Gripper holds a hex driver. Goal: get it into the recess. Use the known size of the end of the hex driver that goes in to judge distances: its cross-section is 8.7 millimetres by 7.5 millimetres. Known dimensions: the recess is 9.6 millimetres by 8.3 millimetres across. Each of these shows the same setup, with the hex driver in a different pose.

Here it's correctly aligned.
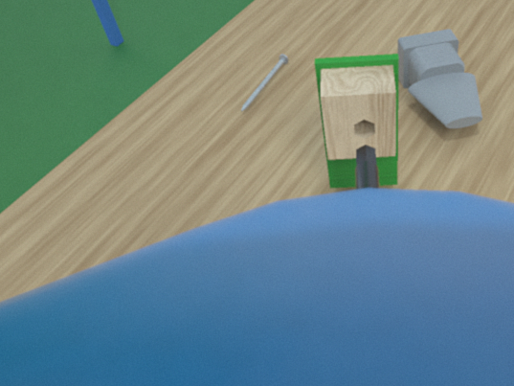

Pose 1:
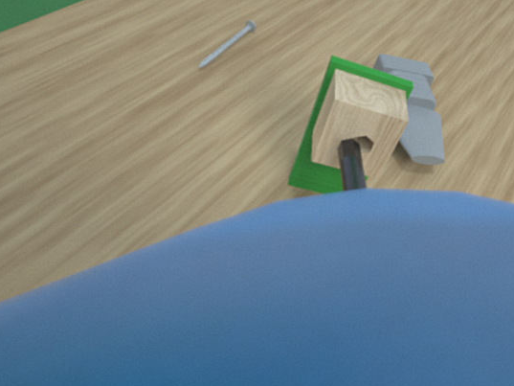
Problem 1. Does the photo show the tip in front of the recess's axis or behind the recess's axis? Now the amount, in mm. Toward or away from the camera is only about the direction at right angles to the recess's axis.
2.0 mm in front

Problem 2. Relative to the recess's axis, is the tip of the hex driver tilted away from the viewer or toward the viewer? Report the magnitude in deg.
2° toward
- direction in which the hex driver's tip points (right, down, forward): [-0.12, -0.83, 0.55]
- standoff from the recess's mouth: 2.7 mm

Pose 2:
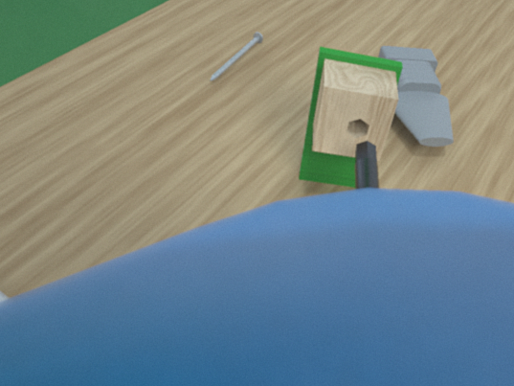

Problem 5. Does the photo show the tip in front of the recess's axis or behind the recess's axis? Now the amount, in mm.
0.7 mm in front

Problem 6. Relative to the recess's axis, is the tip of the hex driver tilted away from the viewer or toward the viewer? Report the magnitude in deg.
2° toward
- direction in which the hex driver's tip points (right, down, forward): [-0.03, -0.82, 0.58]
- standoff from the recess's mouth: 13.2 mm

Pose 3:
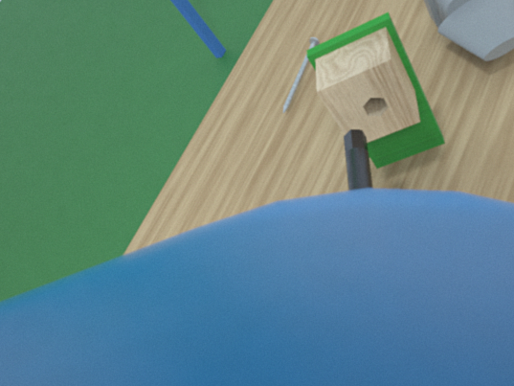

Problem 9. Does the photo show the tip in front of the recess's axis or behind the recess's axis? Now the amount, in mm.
5.9 mm behind

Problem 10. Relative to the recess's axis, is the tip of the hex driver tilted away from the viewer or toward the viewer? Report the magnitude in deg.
2° toward
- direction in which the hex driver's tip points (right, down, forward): [-0.09, -0.86, 0.50]
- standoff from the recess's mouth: 7.4 mm

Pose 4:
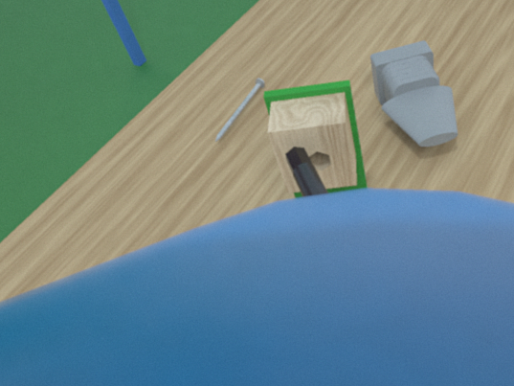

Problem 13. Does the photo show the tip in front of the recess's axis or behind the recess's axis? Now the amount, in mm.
4.4 mm in front

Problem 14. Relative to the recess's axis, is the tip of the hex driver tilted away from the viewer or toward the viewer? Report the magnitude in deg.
1° toward
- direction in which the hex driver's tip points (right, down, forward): [-0.39, -0.77, 0.51]
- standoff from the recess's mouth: 2.3 mm
